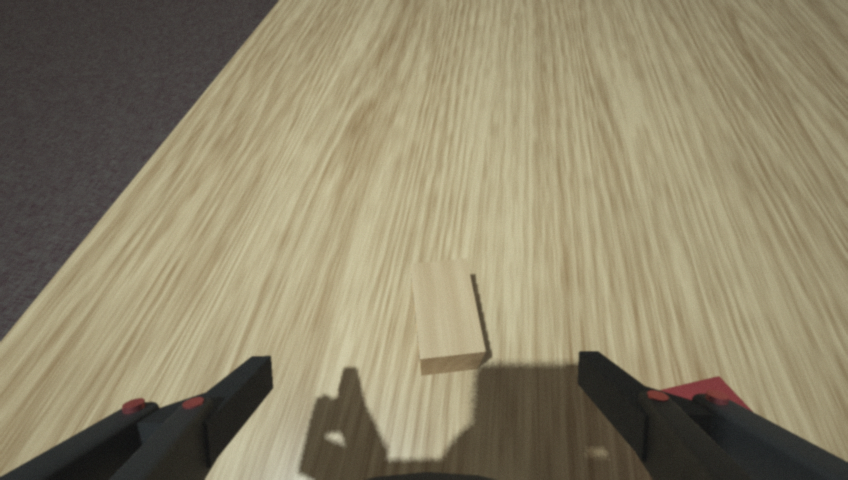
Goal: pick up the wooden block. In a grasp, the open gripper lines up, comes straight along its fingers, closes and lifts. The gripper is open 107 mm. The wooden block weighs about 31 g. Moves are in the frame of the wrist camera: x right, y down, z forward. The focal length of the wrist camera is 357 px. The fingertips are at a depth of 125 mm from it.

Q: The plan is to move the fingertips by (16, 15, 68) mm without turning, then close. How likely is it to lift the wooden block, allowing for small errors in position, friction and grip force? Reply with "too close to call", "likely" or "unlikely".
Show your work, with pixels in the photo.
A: Open fingertips: (355, 353) and (553, 350)
Their height above the table: 6 mm
Way in: clear.
The fingers overlap it by 24 mm from their tips.
Width at the pads: 31 mm
Once gripped, the pads press on it head-on.
Weight: about 31 g
Center of mass: (443, 316)
The pads can hold that.
Answer: likely

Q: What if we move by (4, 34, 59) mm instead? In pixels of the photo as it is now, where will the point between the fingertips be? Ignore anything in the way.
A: (433, 393)

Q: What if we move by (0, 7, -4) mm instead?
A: (425, 396)

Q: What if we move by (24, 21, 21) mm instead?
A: (484, 402)
